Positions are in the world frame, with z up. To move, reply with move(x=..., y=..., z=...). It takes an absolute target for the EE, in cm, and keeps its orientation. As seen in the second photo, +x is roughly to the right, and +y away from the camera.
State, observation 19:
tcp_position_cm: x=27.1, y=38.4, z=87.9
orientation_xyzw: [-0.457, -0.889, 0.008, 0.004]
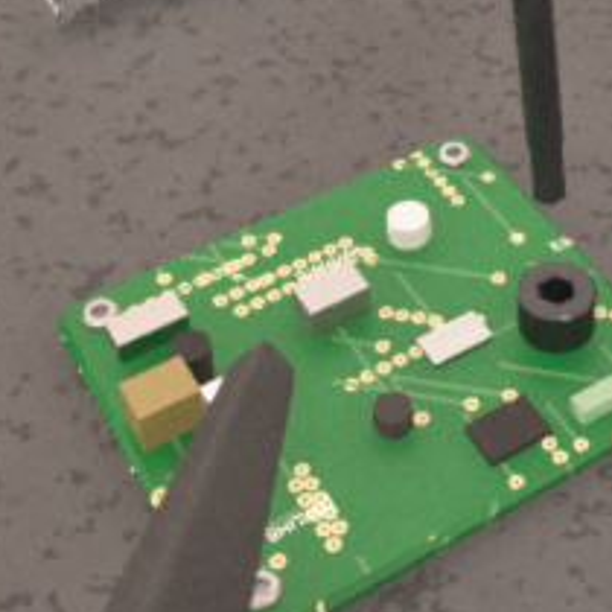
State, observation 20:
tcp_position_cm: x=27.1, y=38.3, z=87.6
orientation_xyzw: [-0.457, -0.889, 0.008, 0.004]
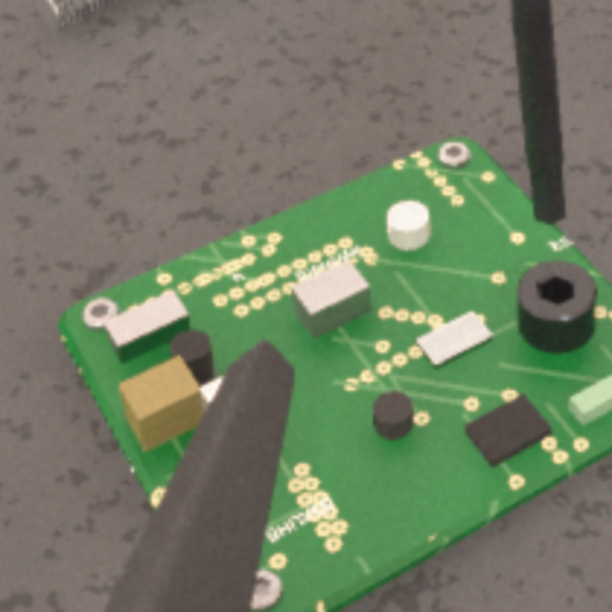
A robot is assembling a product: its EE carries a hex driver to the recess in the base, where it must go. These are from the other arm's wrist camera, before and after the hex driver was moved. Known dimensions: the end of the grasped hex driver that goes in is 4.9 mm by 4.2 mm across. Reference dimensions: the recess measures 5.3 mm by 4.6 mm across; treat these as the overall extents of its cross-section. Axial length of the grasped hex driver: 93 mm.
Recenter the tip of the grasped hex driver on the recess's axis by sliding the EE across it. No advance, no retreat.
move(x=27.2, y=38.2, z=87.6)
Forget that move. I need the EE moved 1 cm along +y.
move(x=27.1, y=39.3, z=87.6)
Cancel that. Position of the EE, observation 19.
x=27.1, y=38.4, z=87.9
